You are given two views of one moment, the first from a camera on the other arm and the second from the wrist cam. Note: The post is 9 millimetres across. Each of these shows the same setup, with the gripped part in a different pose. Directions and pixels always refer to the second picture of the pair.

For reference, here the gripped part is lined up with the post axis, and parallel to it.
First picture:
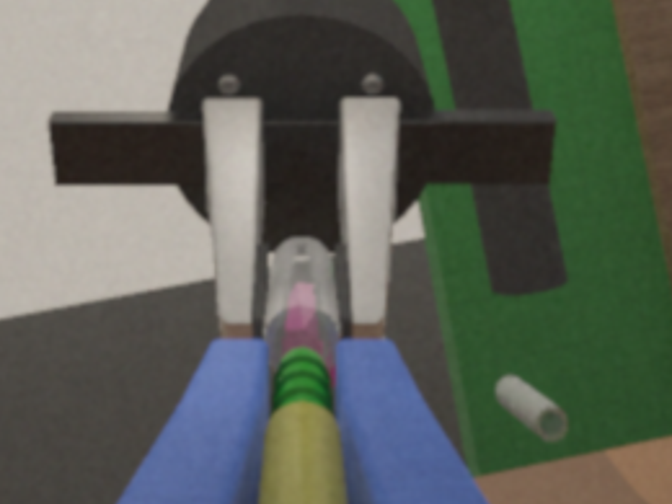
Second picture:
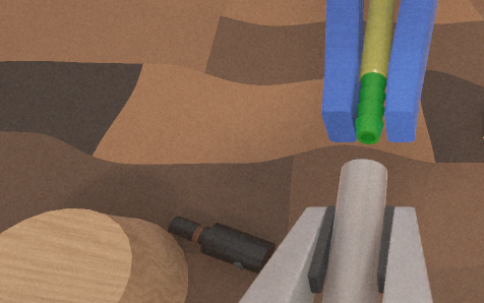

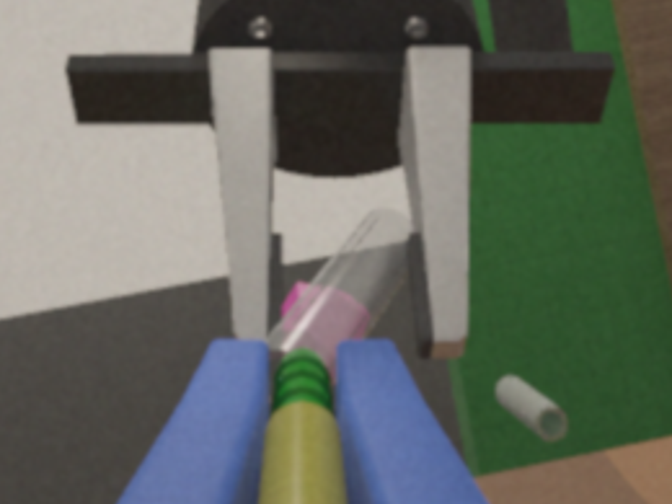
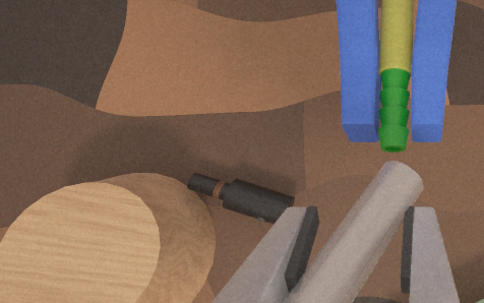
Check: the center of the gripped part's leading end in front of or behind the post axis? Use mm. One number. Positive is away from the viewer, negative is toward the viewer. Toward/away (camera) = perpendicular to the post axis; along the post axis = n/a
4.5
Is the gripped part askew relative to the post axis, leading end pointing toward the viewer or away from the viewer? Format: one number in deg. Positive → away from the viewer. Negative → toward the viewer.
19
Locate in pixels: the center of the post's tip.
[393, 149]

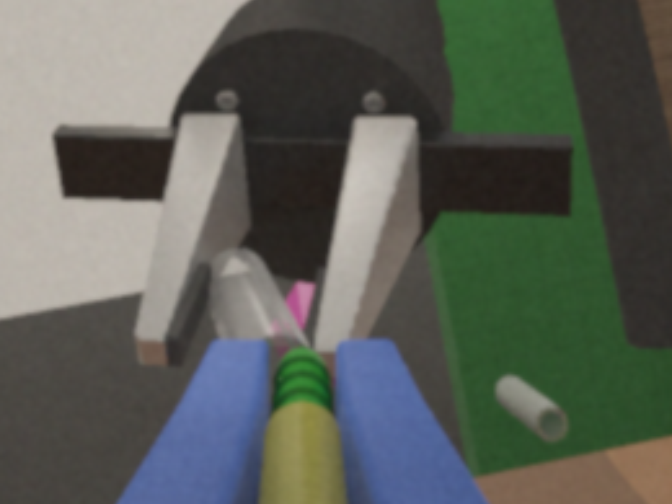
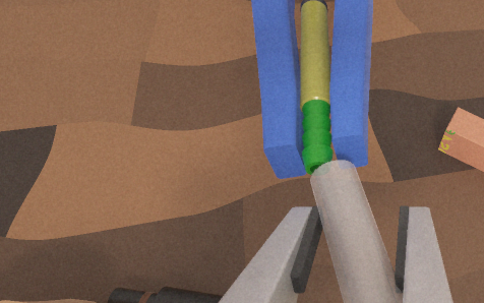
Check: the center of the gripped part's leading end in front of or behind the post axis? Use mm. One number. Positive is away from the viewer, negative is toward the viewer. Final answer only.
0.8
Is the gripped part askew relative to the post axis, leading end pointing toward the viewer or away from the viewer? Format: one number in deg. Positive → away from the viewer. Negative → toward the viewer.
4
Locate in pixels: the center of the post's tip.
[318, 169]

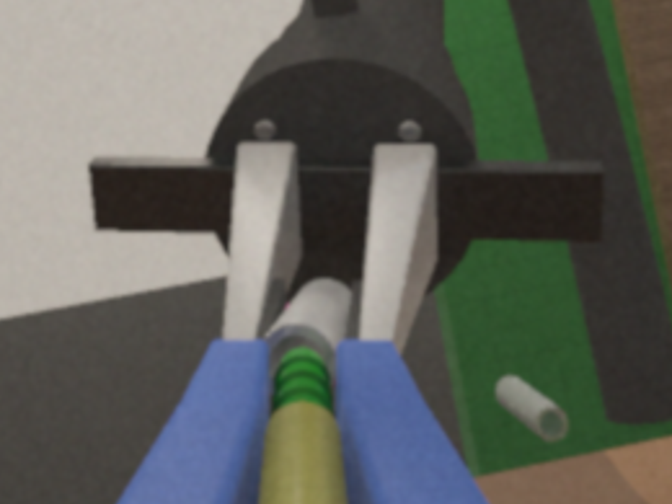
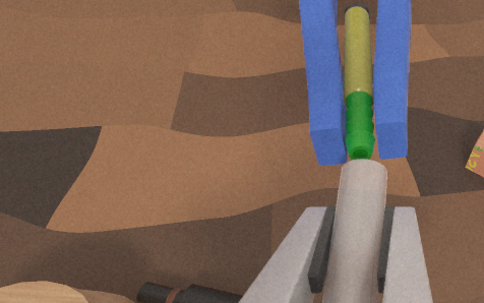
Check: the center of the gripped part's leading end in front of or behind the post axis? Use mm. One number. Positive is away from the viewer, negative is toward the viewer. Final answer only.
1.1
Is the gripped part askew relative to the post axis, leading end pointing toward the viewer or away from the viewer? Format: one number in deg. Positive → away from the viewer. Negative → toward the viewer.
-8
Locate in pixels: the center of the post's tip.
[360, 154]

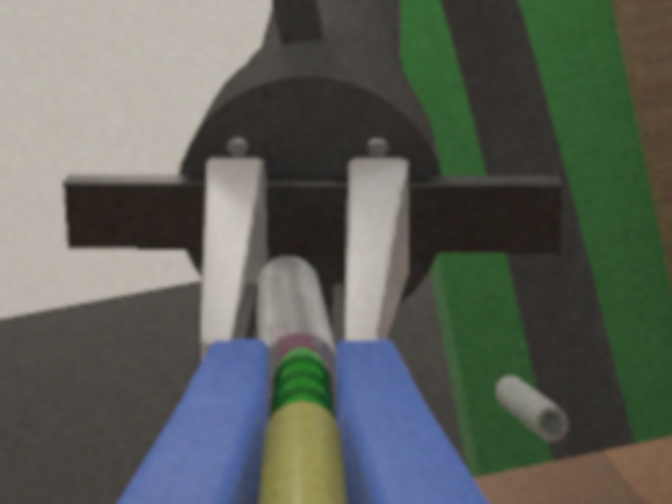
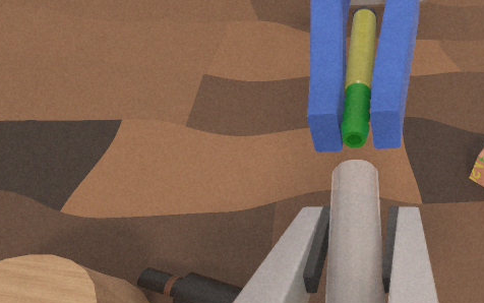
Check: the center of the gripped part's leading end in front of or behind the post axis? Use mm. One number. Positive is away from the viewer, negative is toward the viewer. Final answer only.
4.0
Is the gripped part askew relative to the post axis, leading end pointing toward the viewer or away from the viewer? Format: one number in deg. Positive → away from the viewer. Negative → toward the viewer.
1
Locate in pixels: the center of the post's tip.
[354, 140]

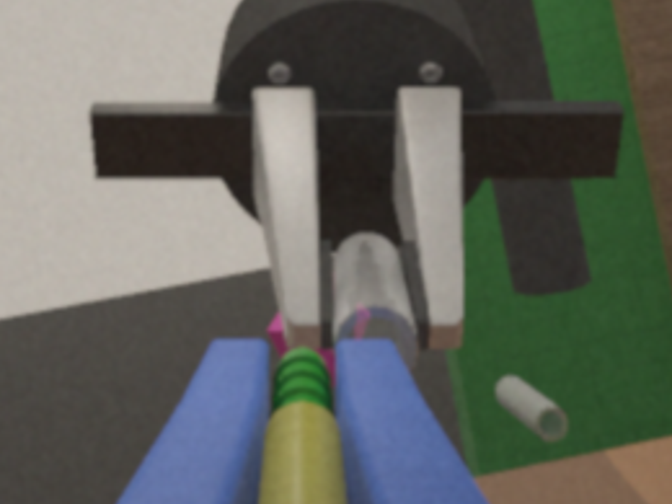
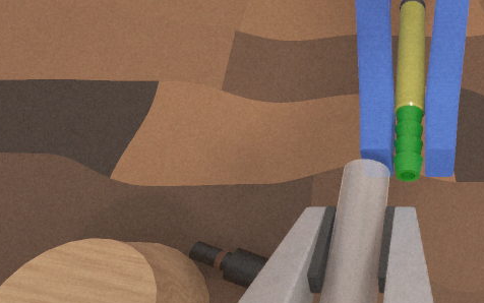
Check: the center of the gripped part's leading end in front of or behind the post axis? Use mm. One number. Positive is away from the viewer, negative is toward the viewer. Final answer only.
-2.3
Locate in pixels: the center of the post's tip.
[407, 175]
